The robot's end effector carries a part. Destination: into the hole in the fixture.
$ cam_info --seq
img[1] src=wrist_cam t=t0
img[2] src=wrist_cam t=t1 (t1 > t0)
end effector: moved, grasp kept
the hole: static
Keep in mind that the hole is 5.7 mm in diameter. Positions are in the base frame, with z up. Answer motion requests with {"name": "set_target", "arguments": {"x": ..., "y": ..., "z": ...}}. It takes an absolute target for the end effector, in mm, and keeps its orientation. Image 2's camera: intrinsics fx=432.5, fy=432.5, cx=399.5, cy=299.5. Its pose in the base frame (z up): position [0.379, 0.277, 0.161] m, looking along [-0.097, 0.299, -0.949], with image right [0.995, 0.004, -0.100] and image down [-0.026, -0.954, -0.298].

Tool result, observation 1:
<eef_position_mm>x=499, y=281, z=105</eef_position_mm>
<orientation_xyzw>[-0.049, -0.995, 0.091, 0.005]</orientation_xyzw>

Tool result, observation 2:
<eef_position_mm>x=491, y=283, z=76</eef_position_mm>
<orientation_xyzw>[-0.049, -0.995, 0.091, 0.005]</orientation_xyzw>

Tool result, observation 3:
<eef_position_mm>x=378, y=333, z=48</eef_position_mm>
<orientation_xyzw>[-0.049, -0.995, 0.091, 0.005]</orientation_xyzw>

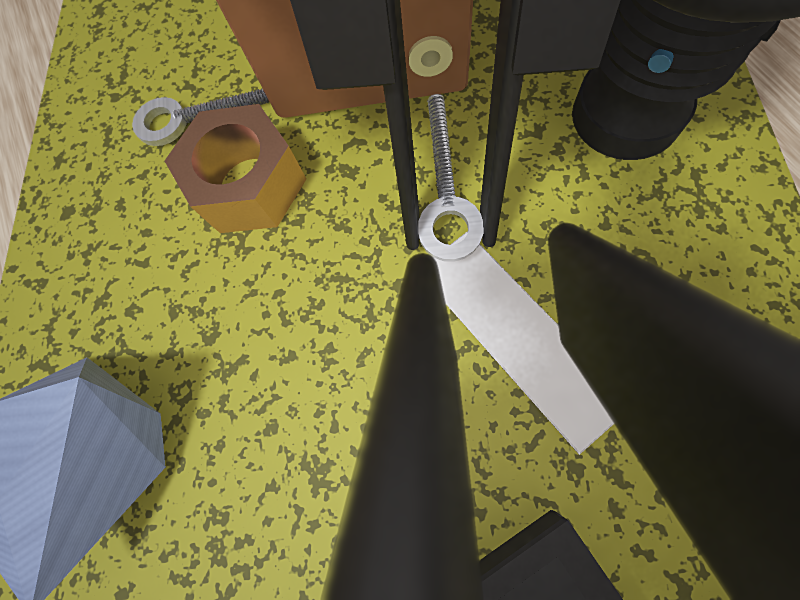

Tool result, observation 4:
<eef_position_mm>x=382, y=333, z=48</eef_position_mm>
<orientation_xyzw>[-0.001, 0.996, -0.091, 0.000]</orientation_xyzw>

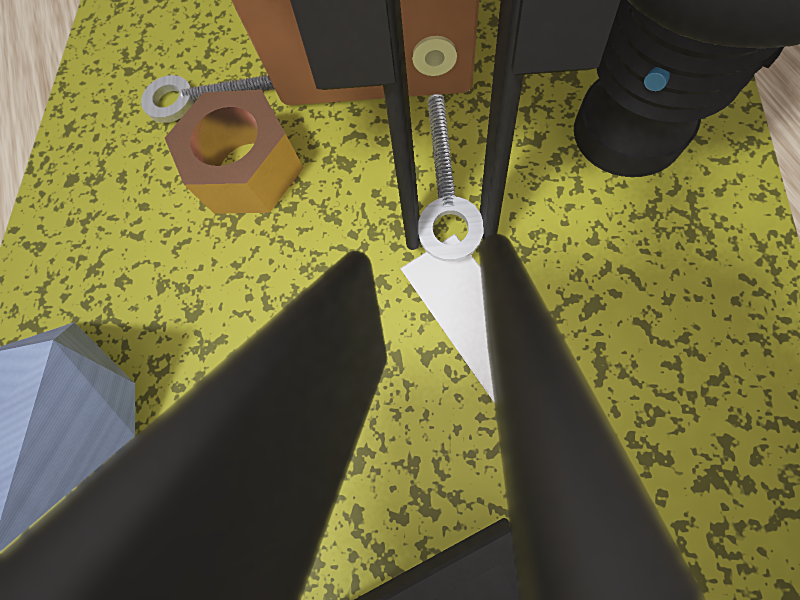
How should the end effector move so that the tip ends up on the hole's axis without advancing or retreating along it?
{"name": "set_target", "arguments": {"x": 382, "y": 333, "z": 51}}

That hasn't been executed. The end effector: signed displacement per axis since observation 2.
x=-109, y=50, z=-28
